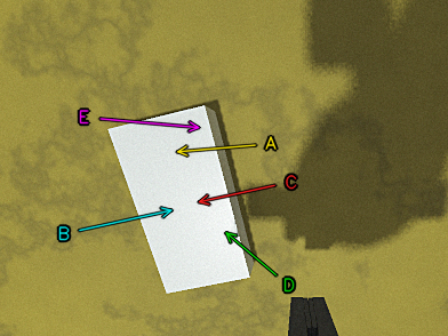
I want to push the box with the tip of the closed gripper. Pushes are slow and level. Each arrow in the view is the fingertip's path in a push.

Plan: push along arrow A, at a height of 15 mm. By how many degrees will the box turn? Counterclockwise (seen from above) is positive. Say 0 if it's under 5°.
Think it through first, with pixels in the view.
The push goes from (255, 145) to (177, 151).
In the view, it goes mostly left.
The center of mass is at (190, 204).
The push's line passes above the center of mass.
Pushing left, above the center of mass, turns it counterclockwise.
Answer: 29
